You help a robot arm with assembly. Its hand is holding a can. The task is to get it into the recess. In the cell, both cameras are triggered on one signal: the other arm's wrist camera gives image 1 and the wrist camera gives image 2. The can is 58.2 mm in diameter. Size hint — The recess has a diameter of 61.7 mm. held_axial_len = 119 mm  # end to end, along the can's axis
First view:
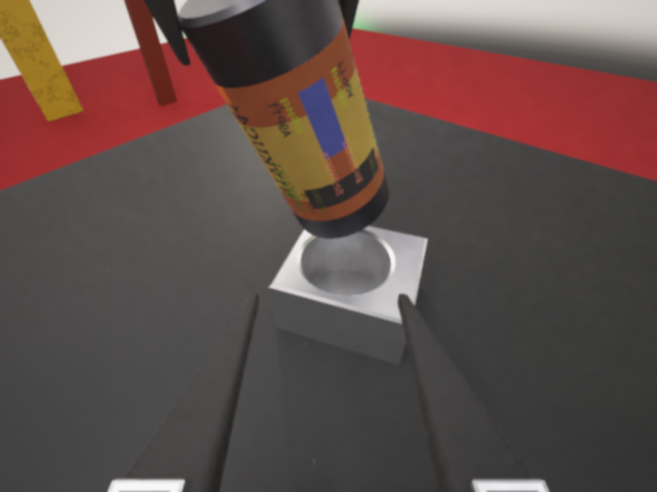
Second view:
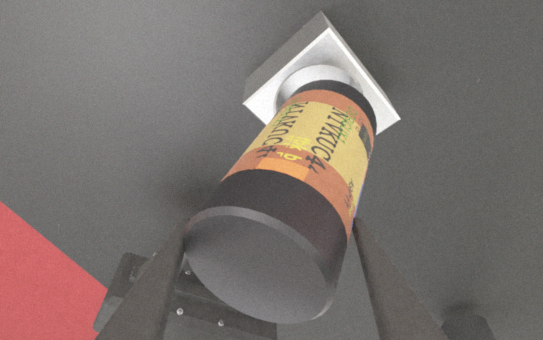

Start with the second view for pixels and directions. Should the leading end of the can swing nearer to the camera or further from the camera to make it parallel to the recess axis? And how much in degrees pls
8° nearer

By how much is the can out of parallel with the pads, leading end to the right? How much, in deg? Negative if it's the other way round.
21

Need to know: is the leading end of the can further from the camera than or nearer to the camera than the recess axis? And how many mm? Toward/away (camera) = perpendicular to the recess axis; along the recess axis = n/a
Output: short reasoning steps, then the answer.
The second view: leading end at (328, 124), recess at (318, 107)
The first view: leading end at (342, 202), recess at (345, 257)
Let g be the gap along the axis, d the offset away from the second view's camera, and s the offset to the right in the second view
s ≈ 3.8 mm
In the second view it looks 11.4 mm out along the axis: 0.47 g + 0.88 d - 0.01 s = 11.4
In the first view it looks 33.6 mm out along the axis: 0.7 g - 0.45 d + 0.55 s = 33.6
Solving: g = 39.7 mm, d = -8.2 mm
So: 8.2 mm nearer

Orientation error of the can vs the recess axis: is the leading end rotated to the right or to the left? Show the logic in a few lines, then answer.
Leading end at (328, 124)
50 mm back along its center line: (305, 168)
If it were straight, that would be at (341, 174)
The difference has a component of 33.0 px to the left
At about 2.01 px/mm, that's 33.0 / 2.01 = 16.4 mm
Its tail end leans asin(16.4 / 50) = 19° that way, so its leading end points to the right
So: right

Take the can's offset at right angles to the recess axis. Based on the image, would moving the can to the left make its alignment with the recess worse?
No

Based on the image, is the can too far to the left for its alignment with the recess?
No

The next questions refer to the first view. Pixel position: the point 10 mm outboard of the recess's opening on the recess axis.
(346, 247)

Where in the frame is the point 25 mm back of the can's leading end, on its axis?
(329, 172)

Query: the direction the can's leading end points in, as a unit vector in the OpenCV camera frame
[0.32, 0.58, 0.75]

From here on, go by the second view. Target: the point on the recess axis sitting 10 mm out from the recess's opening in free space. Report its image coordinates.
(319, 114)

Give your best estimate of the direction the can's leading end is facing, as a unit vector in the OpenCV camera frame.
[0.35, -0.55, 0.76]

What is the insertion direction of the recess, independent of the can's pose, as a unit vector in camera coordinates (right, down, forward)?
[0.00, -0.61, 0.79]

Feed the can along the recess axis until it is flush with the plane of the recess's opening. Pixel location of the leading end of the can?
(320, 96)

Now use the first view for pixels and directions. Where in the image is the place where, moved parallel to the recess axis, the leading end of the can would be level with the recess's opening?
(340, 249)

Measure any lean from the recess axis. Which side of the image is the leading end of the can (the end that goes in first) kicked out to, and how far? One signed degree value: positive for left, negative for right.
-18°

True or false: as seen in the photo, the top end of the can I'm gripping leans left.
True

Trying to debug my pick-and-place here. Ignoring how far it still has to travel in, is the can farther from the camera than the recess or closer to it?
Farther

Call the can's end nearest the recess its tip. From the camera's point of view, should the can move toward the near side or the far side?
Toward the near side.
